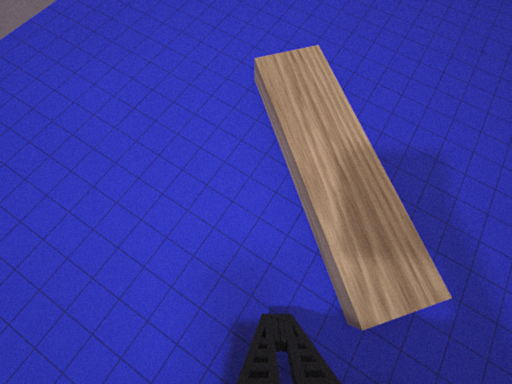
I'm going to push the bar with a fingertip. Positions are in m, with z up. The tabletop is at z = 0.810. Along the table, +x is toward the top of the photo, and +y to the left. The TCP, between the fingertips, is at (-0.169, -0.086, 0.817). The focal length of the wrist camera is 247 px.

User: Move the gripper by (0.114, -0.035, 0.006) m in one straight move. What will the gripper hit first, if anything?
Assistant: The bar

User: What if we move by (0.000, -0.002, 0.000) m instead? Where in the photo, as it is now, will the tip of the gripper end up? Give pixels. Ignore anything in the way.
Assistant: (282, 319)
